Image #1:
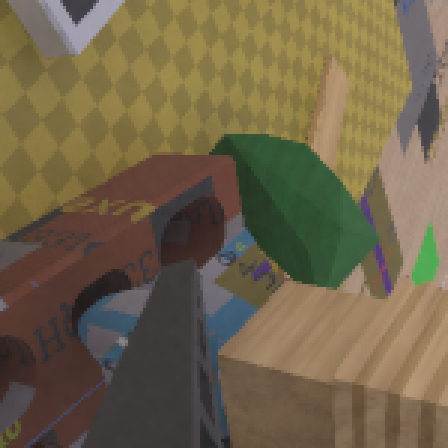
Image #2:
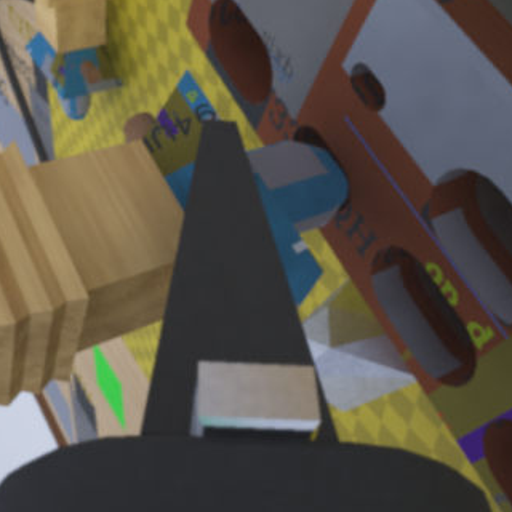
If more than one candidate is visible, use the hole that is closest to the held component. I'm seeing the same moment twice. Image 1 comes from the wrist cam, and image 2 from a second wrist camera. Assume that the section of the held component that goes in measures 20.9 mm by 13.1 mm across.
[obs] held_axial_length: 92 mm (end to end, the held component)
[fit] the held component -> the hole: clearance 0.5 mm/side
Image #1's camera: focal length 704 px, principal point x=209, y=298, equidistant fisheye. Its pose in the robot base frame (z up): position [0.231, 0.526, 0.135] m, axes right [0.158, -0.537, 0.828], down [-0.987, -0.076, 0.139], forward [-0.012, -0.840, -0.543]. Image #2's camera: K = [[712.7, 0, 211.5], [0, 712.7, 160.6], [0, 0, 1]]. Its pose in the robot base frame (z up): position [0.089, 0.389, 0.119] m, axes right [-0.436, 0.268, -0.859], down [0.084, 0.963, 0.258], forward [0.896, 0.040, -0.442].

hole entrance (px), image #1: x=103, y=306
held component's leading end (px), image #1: x=97, y=319
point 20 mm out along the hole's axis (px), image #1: x=172, y=319
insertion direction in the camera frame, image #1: [-0.83, -0.14, 0.54]
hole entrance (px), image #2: x=319, y=168
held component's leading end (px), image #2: x=328, y=175
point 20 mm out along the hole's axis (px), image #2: x=245, y=192
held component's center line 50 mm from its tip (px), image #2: x=124, y=238
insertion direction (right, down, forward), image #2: [0.86, -0.26, 0.44]
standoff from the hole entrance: 0.4 mm
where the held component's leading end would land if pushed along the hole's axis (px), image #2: x=330, y=174
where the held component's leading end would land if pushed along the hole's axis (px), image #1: x=96, y=319
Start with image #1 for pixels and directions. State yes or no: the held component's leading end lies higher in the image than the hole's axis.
no
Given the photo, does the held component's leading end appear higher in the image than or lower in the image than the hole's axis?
lower
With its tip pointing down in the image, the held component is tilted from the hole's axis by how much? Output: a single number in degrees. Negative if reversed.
-2
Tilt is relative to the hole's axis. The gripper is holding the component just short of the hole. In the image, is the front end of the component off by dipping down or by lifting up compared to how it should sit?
up
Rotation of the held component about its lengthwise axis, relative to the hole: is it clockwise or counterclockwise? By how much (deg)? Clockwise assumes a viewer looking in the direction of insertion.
counterclockwise, 3°
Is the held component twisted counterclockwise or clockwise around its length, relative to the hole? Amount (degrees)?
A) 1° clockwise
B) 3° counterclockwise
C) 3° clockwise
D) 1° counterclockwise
B
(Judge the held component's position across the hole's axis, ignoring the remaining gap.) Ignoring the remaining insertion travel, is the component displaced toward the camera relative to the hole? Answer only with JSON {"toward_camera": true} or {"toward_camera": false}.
{"toward_camera": true}
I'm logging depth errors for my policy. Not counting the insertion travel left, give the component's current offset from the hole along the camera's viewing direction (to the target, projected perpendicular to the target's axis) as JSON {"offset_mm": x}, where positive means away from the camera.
{"offset_mm": -1.4}
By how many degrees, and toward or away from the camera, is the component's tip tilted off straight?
2 degrees, toward the camera.
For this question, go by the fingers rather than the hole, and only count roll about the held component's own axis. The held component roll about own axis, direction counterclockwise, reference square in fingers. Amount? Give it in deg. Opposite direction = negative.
-12
